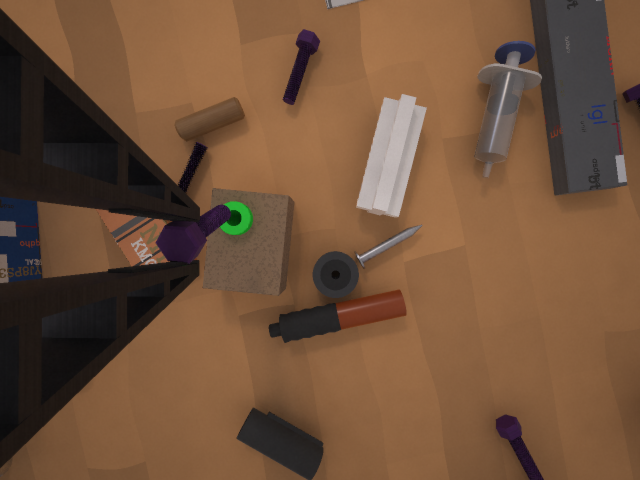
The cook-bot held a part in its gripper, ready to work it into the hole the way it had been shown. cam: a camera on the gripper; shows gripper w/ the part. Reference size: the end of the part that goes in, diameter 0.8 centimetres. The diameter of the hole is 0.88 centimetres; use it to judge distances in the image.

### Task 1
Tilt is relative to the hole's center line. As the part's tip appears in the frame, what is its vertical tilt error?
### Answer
Tip tilted up
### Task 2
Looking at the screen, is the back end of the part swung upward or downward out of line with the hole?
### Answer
downward
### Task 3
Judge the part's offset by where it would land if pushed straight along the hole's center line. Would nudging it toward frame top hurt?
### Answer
Yes
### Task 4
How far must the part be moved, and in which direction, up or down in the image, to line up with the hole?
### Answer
1.1 mm down
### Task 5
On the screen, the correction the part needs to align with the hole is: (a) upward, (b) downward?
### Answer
(b) downward
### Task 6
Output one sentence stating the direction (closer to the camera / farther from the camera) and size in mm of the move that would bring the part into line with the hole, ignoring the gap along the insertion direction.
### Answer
Move it 3.7 mm farther from the camera.
